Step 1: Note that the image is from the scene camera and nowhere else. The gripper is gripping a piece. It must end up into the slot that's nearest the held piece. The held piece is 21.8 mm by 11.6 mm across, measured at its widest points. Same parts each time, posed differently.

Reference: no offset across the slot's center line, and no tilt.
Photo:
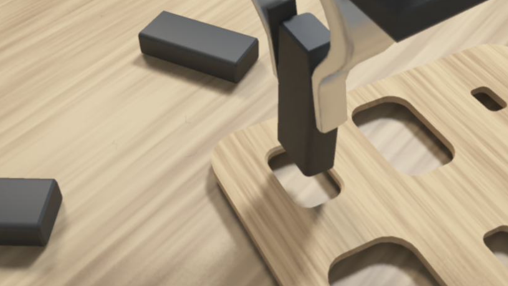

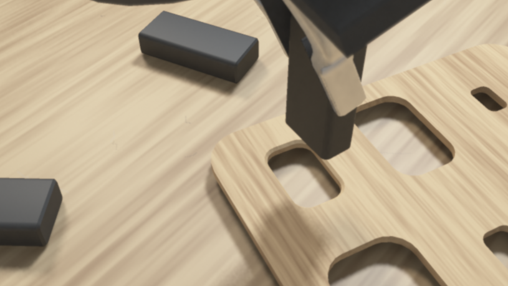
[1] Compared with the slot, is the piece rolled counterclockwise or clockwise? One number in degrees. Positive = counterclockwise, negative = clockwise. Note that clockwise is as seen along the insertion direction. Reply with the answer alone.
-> +8
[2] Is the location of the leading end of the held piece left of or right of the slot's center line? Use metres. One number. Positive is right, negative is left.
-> +0.004
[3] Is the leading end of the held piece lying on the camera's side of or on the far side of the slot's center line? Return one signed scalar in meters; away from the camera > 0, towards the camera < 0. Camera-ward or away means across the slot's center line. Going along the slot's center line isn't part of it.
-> -0.005
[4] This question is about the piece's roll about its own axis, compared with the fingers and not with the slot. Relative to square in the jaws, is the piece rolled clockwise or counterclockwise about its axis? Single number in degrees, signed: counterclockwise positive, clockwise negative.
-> +8
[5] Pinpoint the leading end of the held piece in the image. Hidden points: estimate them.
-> (317, 134)
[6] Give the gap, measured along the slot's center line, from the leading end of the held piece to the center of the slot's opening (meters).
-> 0.024 m

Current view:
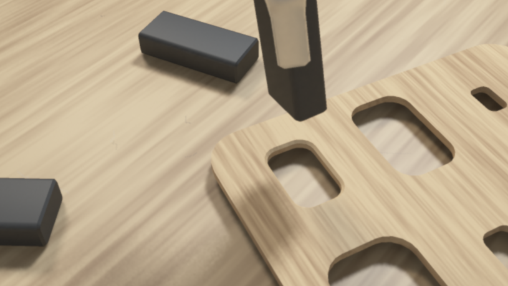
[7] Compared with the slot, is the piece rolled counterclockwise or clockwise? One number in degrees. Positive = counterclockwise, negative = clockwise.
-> 0
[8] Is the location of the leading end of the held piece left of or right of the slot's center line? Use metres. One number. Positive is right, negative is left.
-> -0.003
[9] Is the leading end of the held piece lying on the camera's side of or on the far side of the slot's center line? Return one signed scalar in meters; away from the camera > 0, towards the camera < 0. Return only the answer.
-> +0.005
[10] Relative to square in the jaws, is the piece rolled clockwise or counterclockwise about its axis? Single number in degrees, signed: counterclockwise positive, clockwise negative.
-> +24
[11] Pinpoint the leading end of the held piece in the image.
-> (297, 102)
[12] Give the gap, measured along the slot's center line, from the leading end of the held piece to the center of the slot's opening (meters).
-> 0.029 m

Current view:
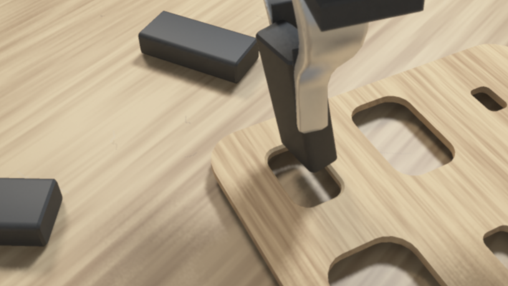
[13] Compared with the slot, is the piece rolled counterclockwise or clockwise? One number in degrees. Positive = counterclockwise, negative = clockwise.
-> +4
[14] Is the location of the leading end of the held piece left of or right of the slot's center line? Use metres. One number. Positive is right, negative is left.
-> +0.001
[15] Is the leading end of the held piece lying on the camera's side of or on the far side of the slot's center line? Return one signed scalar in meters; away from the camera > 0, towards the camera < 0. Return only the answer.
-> +0.007
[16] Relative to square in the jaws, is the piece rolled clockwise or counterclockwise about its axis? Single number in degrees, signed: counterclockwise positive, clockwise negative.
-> +18
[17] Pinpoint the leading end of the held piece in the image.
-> (308, 150)
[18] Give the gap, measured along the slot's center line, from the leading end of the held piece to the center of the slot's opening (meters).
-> 0.003 m

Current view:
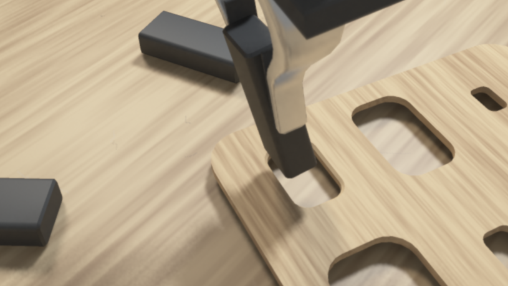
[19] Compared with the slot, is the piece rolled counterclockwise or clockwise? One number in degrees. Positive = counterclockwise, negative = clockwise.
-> -3
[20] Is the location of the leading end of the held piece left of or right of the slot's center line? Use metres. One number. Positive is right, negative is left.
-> -0.005
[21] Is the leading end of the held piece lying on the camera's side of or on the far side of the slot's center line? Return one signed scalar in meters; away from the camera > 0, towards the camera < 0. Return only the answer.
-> -0.003
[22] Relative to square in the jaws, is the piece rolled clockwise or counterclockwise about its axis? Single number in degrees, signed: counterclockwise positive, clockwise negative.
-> +1
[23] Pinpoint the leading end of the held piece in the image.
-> (290, 156)
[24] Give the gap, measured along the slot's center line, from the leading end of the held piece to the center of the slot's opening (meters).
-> 0.010 m

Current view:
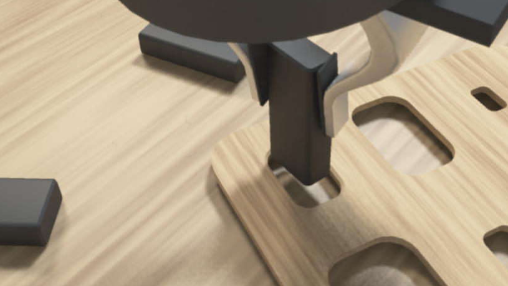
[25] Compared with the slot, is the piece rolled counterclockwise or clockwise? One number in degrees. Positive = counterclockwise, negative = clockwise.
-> +10
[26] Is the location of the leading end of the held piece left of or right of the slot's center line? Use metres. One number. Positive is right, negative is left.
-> -0.002
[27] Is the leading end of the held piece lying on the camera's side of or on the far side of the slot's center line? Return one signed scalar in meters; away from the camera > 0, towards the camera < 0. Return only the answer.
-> +0.003
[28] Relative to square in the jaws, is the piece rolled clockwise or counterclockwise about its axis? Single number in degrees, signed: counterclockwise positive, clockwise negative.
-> -17
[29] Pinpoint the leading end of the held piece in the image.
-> (299, 164)
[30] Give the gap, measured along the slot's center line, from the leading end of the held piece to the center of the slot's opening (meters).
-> 0.001 m

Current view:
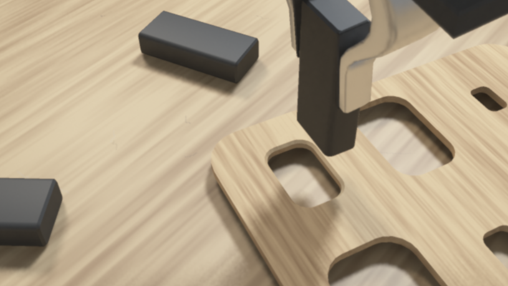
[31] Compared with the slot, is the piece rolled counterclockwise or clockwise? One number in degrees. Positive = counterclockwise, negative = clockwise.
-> 0
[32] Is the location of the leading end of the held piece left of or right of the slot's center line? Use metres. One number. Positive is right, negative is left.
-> +0.006
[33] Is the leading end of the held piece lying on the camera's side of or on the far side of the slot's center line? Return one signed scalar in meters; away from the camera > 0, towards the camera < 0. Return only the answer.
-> +0.003
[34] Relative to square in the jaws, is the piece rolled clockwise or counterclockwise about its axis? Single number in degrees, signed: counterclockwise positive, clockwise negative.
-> 0
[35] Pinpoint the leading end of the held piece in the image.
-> (324, 133)
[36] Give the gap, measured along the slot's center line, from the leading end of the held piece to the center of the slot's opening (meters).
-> 0.016 m
